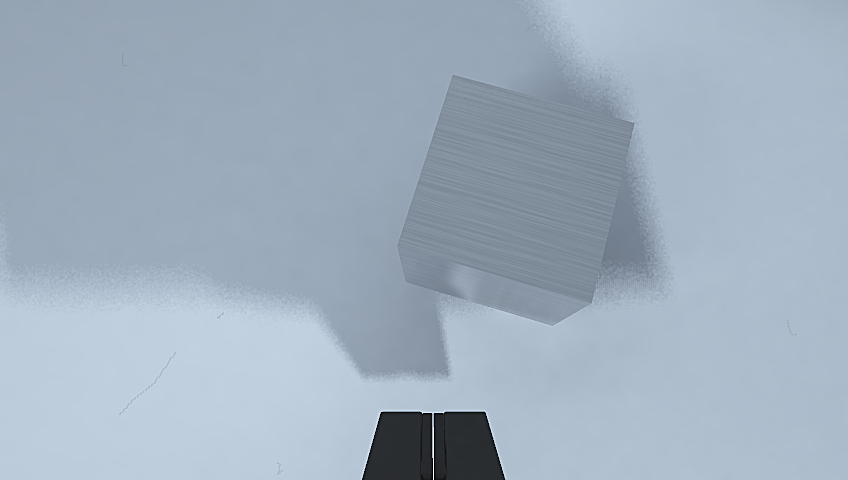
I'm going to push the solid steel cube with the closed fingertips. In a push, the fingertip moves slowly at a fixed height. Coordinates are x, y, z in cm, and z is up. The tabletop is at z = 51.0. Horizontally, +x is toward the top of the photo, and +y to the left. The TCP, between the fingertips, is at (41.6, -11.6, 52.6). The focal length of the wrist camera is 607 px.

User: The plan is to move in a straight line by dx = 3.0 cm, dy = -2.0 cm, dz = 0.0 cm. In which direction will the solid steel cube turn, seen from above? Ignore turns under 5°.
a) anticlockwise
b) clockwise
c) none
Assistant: a

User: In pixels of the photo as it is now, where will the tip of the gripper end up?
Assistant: (544, 266)

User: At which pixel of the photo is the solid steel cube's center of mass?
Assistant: (507, 211)
